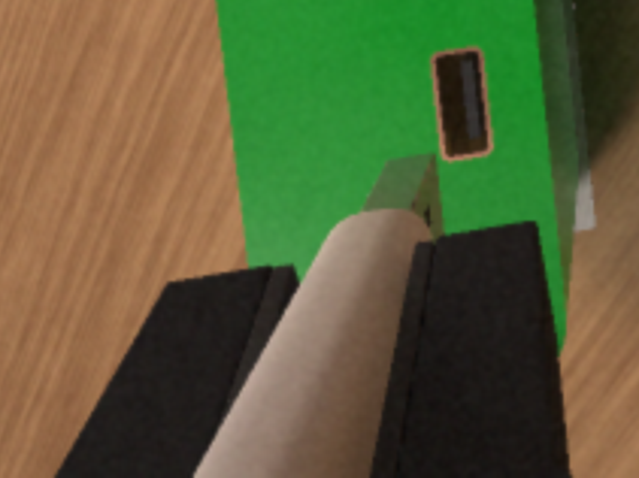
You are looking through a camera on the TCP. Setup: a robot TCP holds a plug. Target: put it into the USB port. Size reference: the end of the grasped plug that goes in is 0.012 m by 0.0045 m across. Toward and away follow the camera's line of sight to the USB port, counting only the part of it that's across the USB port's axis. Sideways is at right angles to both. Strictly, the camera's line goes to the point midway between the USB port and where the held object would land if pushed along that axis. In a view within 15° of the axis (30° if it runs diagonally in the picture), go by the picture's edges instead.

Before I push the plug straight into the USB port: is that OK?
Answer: Yes. It's lined up and straight, so guide it straight in.
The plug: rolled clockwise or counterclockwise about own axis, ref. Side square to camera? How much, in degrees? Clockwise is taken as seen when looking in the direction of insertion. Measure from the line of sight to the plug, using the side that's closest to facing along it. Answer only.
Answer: 27° counterclockwise
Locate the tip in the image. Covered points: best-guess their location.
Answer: [418, 216]
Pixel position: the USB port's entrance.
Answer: [462, 103]
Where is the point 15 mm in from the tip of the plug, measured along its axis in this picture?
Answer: [376, 321]
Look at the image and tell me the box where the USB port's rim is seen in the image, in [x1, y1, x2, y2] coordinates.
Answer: [434, 50, 489, 157]
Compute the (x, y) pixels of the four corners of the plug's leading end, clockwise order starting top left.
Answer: [386, 158], [436, 150], [449, 274], [400, 282]
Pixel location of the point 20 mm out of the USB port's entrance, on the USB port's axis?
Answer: [428, 187]
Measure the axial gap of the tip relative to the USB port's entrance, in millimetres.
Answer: 25.8
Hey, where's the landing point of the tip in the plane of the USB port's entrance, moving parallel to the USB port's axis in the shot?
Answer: [463, 102]
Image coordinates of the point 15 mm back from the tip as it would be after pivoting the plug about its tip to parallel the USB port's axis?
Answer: [376, 321]
